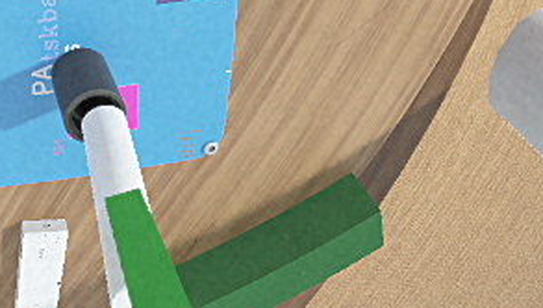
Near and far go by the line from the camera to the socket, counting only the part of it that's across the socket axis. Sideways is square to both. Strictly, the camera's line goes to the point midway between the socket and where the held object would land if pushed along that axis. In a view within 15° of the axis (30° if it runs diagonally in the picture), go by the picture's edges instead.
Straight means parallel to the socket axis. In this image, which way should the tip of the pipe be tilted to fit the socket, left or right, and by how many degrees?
Left, 5 degrees
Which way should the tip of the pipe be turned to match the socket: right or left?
Left
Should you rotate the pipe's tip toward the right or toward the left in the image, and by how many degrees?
Toward the left, 5°
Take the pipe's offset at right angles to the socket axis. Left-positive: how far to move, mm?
1.7 mm
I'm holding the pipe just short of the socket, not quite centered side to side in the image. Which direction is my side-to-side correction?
Leftward.
